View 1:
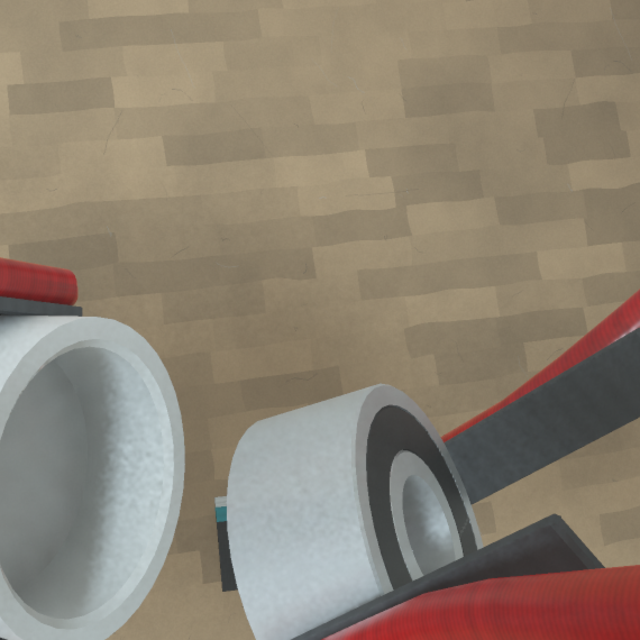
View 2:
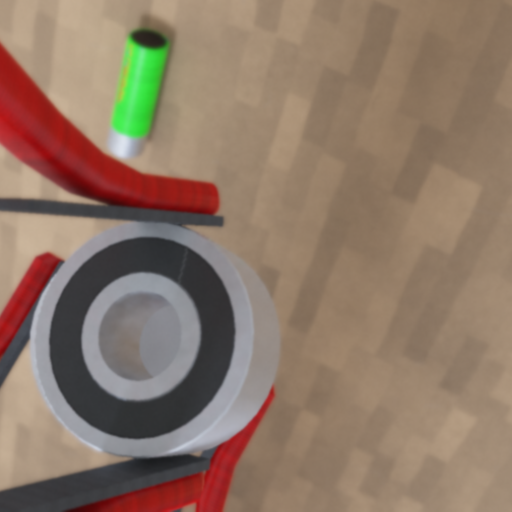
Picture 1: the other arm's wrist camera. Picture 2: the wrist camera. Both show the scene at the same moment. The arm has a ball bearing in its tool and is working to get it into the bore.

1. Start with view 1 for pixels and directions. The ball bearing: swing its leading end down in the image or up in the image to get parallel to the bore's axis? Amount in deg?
Up, 19.5°
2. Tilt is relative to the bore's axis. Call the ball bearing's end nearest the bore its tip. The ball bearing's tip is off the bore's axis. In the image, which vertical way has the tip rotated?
Down
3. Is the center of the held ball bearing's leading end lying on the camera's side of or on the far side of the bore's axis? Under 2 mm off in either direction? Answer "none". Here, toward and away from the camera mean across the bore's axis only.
Far side
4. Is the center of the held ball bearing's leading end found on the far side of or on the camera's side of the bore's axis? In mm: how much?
Far side, 8.4 mm
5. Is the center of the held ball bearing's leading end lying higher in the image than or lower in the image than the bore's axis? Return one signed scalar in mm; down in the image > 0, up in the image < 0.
5.0
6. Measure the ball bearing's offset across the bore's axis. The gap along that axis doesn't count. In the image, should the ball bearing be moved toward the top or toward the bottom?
Top
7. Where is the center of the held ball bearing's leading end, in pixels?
[308, 559]
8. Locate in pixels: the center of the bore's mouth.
[92, 481]
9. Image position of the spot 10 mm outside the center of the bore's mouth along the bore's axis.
[155, 491]
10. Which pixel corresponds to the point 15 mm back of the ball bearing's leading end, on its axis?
[426, 534]
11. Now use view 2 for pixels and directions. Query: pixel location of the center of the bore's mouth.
[141, 344]
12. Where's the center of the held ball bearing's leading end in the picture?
[177, 344]
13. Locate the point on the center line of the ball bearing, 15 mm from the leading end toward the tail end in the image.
[140, 335]
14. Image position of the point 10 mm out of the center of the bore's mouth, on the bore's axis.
[134, 350]
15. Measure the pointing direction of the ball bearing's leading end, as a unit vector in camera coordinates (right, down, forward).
[0.28, 0.24, 0.93]
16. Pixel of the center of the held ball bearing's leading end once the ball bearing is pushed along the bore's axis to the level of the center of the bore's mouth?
[189, 327]
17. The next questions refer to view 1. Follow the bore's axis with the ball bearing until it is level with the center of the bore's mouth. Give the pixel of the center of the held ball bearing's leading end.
[124, 525]
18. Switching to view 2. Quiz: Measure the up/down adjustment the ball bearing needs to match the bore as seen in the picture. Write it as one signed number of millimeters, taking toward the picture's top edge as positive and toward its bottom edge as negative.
-3.2 mm
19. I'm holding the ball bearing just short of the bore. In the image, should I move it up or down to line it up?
down
